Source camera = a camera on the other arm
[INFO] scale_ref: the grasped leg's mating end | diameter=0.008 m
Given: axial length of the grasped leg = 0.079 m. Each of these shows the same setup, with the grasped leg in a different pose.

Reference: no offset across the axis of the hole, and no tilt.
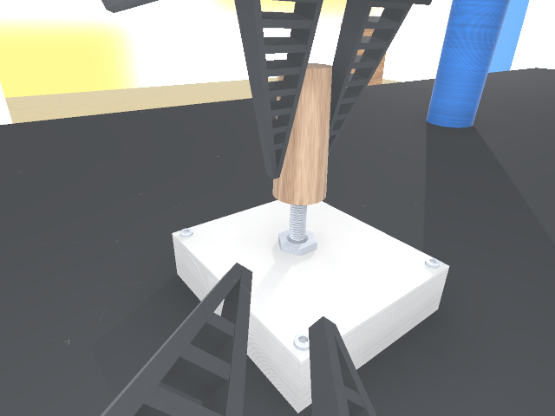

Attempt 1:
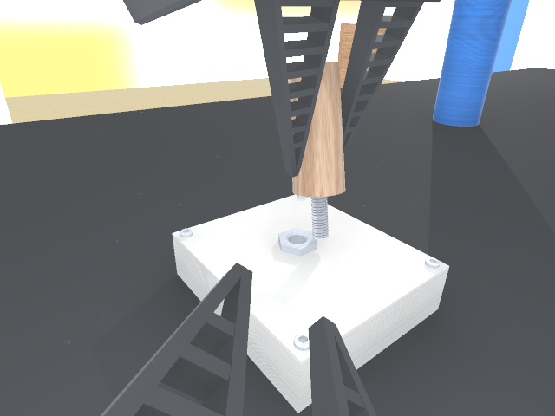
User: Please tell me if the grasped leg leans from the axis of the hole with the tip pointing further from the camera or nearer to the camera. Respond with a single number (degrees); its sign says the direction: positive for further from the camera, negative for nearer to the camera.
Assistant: -11
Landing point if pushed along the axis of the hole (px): (320, 239)

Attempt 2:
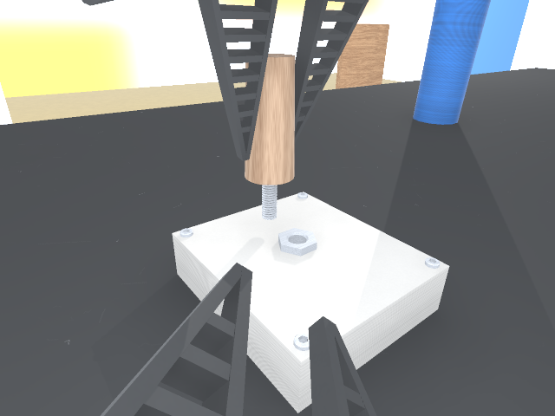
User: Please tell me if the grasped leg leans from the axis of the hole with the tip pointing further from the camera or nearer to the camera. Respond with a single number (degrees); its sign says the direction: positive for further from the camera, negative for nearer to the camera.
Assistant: 0
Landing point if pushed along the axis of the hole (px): (269, 221)

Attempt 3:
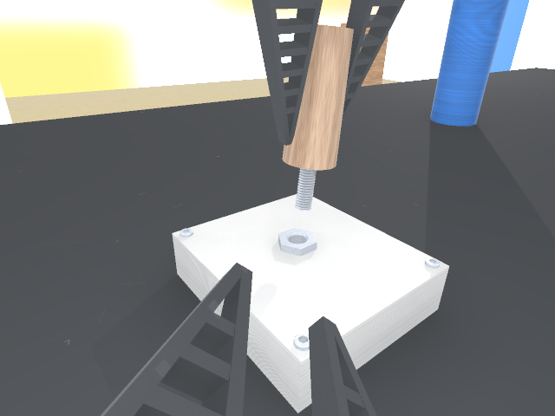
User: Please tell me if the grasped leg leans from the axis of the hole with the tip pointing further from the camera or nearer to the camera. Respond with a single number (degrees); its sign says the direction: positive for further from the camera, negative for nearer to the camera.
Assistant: -3
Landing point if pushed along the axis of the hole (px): (301, 234)

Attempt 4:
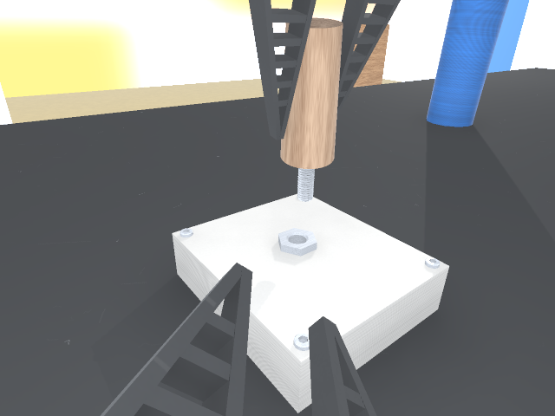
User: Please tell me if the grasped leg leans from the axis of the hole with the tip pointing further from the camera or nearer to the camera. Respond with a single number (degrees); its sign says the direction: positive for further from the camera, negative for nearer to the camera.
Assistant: 9
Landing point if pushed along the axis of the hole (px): (303, 227)
